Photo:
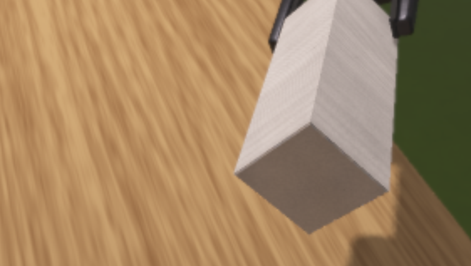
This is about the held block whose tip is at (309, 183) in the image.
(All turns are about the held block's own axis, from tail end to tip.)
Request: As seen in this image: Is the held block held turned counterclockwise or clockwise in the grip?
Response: counterclockwise
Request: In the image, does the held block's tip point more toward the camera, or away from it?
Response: toward
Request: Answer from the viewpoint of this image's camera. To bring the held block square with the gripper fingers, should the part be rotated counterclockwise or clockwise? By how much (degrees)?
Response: clockwise, 29°
